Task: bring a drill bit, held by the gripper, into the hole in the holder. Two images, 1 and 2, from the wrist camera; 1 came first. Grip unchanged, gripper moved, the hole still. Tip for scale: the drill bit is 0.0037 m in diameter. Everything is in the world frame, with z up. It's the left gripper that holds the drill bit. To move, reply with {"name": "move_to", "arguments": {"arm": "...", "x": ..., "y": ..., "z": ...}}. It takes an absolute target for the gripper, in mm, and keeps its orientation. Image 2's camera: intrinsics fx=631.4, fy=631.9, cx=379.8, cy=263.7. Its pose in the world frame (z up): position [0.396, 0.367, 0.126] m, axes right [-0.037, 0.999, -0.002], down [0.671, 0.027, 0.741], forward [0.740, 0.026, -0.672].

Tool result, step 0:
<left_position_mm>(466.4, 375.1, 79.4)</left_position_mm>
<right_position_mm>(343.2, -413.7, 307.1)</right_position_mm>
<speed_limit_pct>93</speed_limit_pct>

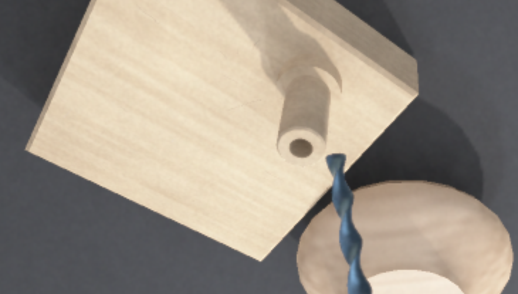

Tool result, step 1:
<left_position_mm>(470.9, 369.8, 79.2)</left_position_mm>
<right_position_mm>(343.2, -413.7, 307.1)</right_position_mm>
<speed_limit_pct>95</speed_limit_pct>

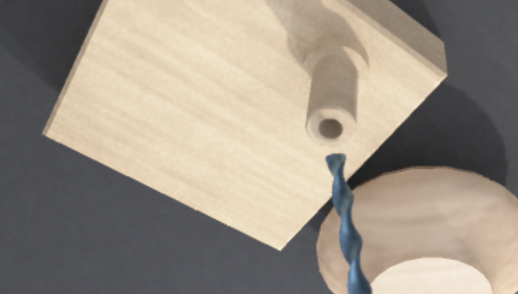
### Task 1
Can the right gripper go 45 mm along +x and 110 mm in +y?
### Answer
{"name": "move_to", "arguments": {"arm": "right", "x": 388.2, "y": -303.7, "z": 307.1}}

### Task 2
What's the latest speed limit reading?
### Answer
95%
